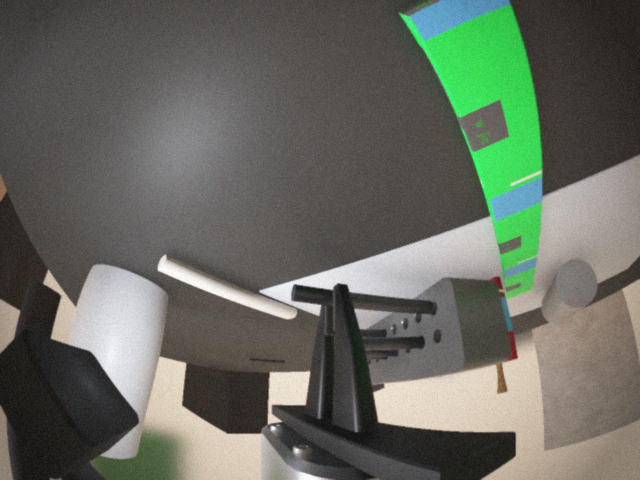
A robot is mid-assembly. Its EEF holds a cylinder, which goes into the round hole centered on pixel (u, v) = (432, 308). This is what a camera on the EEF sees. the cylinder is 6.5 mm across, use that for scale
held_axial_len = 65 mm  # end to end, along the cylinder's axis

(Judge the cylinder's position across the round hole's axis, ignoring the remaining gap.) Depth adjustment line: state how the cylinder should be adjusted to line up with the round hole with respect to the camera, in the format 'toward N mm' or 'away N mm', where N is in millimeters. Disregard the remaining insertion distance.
away 6.5 mm
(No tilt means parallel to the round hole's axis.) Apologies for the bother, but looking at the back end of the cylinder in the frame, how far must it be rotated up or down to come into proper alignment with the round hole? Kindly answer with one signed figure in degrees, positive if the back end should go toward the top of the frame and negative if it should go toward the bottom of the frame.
-2°
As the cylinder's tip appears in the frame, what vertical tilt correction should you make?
Tip tilted up
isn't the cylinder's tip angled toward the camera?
no
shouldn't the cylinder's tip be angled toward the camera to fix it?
yes
